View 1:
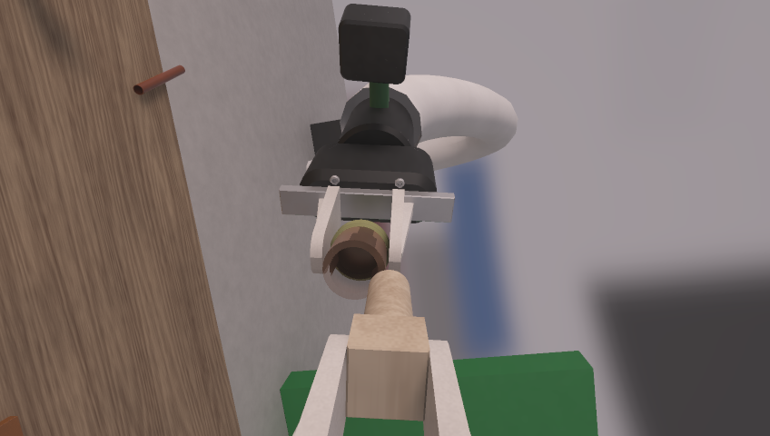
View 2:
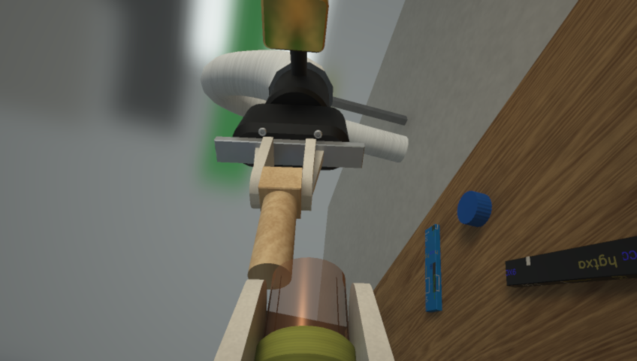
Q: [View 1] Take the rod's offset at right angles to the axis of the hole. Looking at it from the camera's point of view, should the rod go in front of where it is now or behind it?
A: front

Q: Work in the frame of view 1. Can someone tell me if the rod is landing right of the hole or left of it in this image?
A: It's landing right of it.

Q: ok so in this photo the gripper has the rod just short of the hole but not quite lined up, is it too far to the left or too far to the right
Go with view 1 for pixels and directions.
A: too far to the right

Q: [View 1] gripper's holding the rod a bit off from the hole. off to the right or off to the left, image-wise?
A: to the right
